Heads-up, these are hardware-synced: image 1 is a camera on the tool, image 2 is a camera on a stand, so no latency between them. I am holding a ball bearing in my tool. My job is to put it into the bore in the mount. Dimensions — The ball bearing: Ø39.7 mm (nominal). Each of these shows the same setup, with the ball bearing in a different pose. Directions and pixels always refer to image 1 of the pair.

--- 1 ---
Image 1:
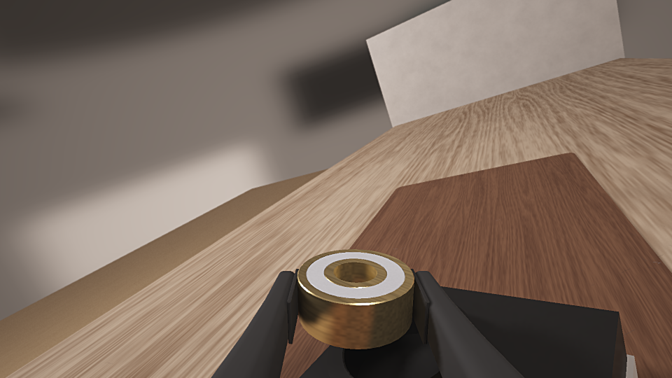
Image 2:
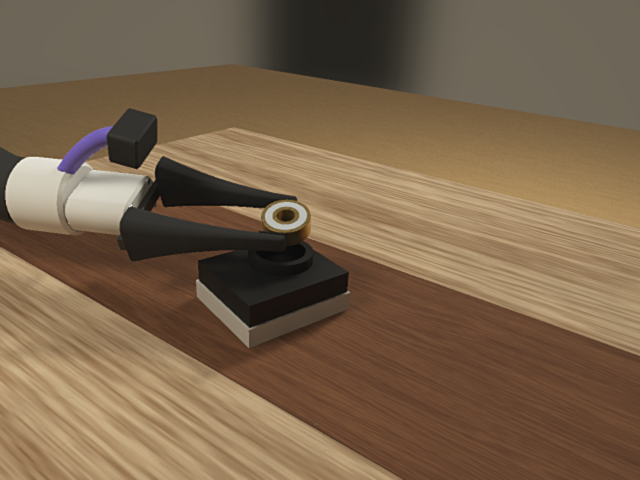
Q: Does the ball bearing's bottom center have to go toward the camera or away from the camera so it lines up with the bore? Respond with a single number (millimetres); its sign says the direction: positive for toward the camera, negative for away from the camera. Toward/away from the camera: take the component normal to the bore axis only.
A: 3

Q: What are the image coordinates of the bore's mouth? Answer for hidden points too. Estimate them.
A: (397, 339)

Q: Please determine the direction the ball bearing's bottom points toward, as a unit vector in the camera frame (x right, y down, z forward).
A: [0.00, 0.98, 0.21]

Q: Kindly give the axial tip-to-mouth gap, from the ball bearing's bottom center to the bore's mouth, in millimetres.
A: 15 mm

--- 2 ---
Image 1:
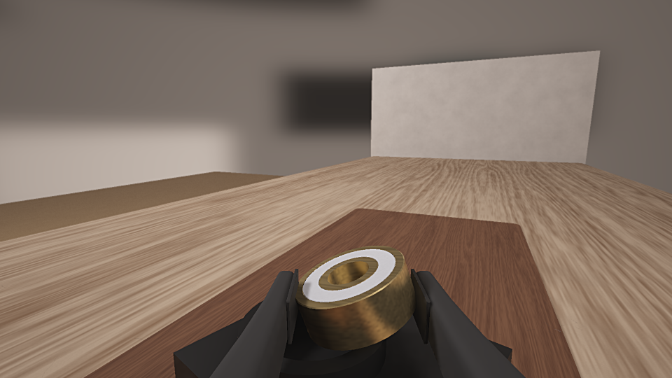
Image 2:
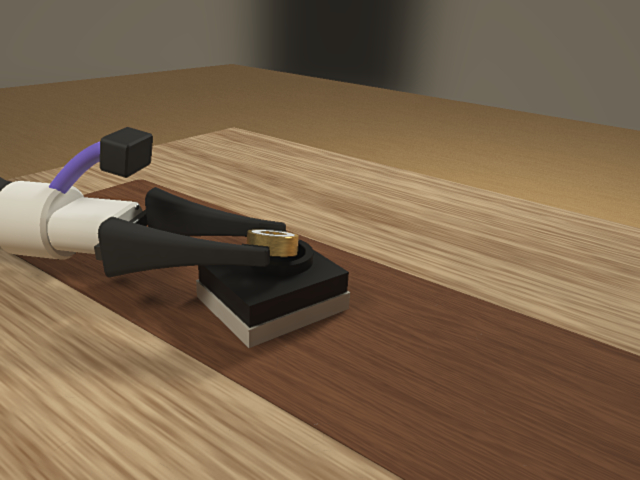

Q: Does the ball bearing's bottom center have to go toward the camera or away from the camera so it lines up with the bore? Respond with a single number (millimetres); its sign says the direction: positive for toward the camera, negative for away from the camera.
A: -3

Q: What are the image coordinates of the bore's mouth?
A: (313, 321)

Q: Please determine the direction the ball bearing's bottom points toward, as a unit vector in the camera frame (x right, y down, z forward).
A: [0.32, 0.93, 0.18]

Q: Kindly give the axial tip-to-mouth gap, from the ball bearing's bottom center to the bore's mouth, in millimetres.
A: 7 mm
